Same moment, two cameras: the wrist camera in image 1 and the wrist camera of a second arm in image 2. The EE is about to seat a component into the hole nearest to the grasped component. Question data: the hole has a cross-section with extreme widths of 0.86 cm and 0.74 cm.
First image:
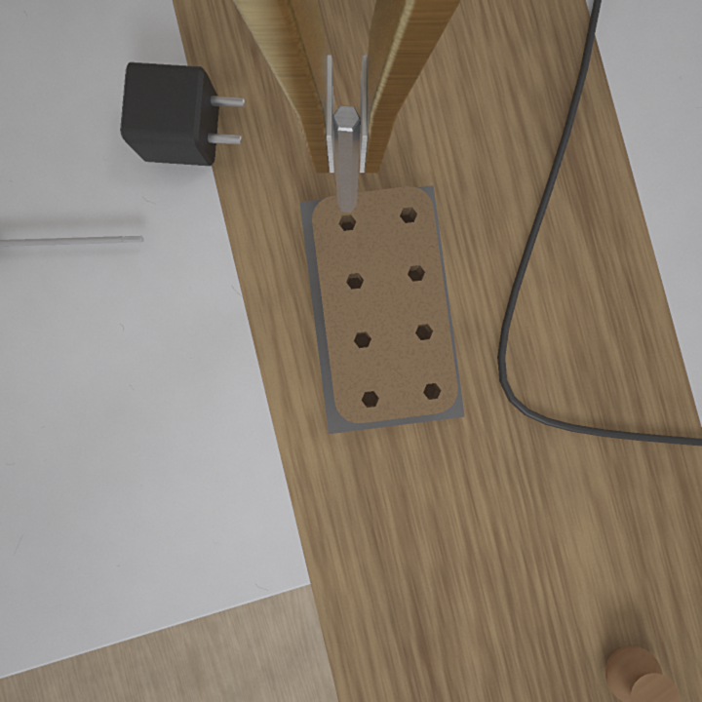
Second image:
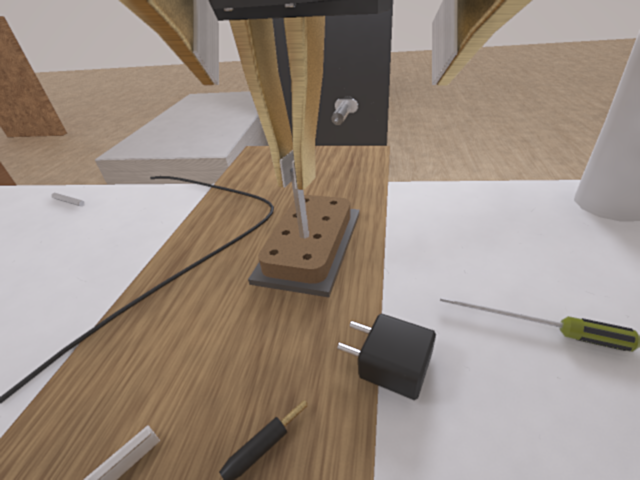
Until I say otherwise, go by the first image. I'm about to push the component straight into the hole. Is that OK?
No. Twist the component 12° anticlockwise, as seen from its rear end. Then push it straight in.
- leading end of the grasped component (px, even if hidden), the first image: (347, 204)
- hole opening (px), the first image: (347, 222)
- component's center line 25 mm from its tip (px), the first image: (346, 174)
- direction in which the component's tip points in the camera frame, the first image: [0.00, 0.04, 1.00]
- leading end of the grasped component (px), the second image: (304, 235)
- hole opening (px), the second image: (307, 256)
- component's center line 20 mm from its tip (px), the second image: (301, 214)
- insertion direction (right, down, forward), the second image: [0.07, 0.78, 0.62]
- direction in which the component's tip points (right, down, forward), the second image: [0.07, 0.77, 0.63]
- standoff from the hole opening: 20.8 mm
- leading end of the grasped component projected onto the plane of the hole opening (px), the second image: (307, 256)
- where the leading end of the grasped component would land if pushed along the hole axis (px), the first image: (347, 222)

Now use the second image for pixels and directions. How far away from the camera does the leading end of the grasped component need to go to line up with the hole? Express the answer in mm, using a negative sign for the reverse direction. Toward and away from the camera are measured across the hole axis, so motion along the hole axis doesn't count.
0.0
